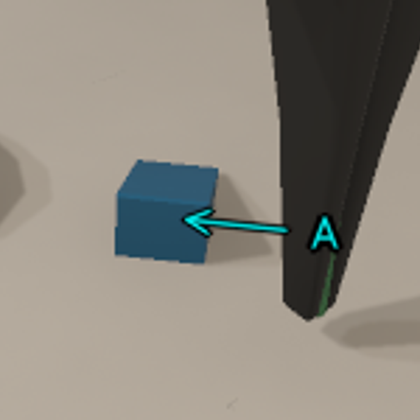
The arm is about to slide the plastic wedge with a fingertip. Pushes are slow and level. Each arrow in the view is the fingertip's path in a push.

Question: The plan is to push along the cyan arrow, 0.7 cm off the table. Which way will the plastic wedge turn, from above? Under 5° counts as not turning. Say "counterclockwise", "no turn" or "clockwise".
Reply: clockwise
